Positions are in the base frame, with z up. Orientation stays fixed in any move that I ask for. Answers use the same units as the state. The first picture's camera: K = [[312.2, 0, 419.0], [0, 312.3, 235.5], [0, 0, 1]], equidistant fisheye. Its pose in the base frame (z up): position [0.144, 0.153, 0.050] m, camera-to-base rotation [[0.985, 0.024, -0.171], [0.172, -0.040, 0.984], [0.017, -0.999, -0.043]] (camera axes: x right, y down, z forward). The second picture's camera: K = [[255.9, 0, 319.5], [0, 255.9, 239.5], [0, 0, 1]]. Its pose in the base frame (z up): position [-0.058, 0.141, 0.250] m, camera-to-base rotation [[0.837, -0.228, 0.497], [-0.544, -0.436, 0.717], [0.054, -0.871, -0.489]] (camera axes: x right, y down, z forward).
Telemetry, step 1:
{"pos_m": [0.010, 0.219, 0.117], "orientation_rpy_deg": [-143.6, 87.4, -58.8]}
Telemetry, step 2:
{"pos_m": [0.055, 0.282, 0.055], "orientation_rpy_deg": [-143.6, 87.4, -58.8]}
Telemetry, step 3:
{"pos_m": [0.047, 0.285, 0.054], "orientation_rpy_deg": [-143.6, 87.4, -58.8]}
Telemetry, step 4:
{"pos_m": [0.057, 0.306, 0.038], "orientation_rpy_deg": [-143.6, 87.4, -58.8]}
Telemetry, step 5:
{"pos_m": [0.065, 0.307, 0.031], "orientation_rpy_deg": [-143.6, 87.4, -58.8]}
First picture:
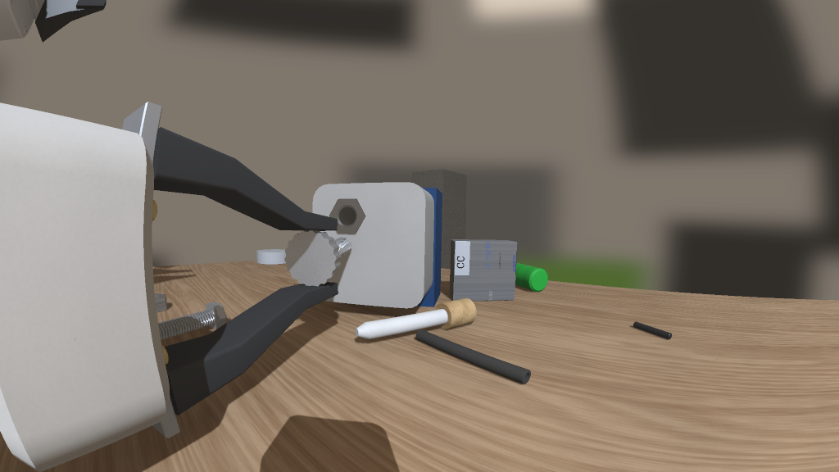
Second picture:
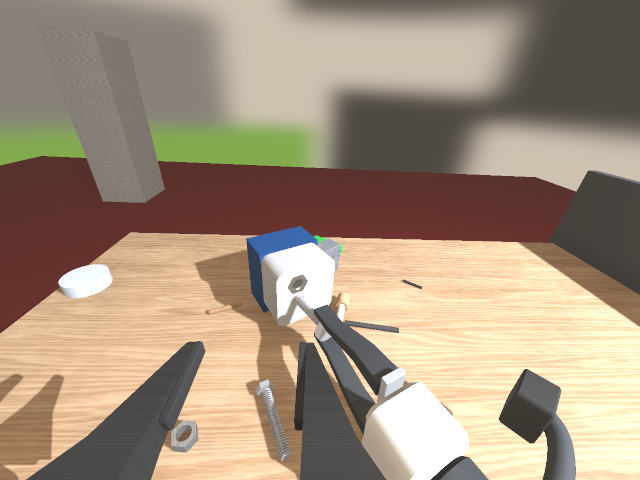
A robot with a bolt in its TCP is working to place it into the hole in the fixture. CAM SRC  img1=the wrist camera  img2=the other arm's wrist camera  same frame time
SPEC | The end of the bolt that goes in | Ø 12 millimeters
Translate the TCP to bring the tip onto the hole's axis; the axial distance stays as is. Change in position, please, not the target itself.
[0.001, 0.000, 0.020]
